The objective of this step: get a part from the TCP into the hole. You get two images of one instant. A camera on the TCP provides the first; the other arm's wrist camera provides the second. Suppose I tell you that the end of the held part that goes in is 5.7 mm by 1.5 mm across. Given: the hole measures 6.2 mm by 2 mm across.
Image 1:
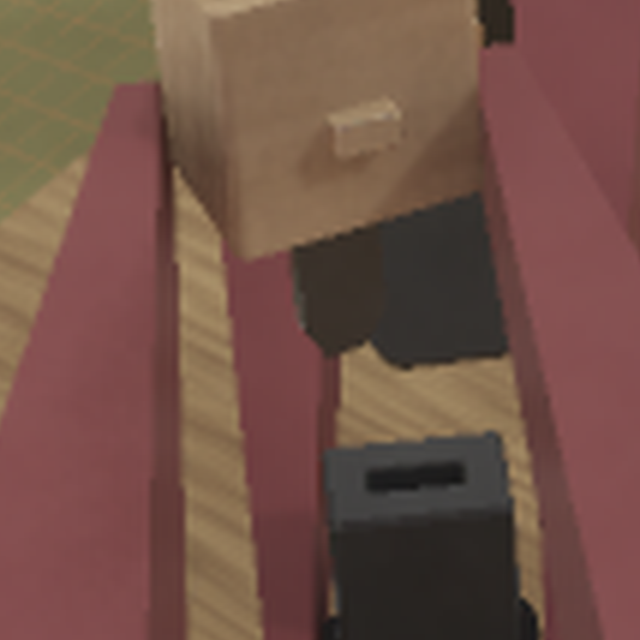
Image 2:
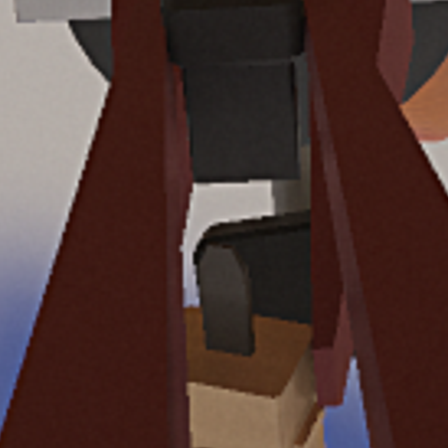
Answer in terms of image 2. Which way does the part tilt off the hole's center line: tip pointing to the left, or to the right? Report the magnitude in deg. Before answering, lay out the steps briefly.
Tip at [220, 245]
20 mm back along its center line: [235, 396]
If it were straight, that would be at [235, 390]
The difference has a component of 0.7 px to the left
At about 8.56 px/mm, that's 0.7 / 8.56 = 0.1 mm
Its rear end leans asin(0.1 / 20) = 0° that way
So: 0 degrees
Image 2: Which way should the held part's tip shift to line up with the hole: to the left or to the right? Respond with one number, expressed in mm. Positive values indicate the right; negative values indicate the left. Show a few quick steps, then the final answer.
Tip at [220, 245], hole at [248, 164]
Gap along the axis ≈ 8.3 mm
Pushed straight in, it lands at [213, 181]
Its miss has a component of 36.1 px to the left
Scale that way ≈ 8.91 px/mm
Offset = 36.1 / 8.91 = 4.1 mm
So: 4.1
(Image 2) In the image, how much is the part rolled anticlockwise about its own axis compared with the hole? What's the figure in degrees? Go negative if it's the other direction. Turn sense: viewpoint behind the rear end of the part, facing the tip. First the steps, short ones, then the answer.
Across its tip, its midline runs from [209, 243] to [231, 247]
Matched to the hole, that would run from [208, 245] to [232, 244]
So it's rolled about 19° anticlockwise
So: 19
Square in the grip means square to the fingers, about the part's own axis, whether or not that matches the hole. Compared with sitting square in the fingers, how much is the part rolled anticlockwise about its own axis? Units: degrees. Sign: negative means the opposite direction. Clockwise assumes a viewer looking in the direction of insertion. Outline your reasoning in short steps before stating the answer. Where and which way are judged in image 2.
Across its tip, its midline runs from [209, 243] to [231, 247]
Square in the fingers, that would run from [208, 245] to [232, 244]
So it's rolled about 19° anticlockwise
So: 19
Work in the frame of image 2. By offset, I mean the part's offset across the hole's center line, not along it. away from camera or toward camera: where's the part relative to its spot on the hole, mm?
toward camera, 2.7 mm
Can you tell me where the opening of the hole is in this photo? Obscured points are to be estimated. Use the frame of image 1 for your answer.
[416, 475]
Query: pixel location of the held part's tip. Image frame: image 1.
[345, 349]
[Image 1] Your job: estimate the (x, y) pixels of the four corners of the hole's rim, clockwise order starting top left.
[367, 470], [461, 460], [465, 481], [369, 491]
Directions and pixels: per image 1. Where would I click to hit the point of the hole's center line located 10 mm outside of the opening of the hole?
[405, 353]
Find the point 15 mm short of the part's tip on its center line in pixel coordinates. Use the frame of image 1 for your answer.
[325, 152]
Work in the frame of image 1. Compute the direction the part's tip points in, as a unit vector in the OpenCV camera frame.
[0.09, 0.91, 0.40]
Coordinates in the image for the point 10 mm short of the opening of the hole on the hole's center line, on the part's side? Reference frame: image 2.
[255, 240]
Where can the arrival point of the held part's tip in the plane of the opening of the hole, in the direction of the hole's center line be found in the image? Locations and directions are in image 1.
[355, 449]
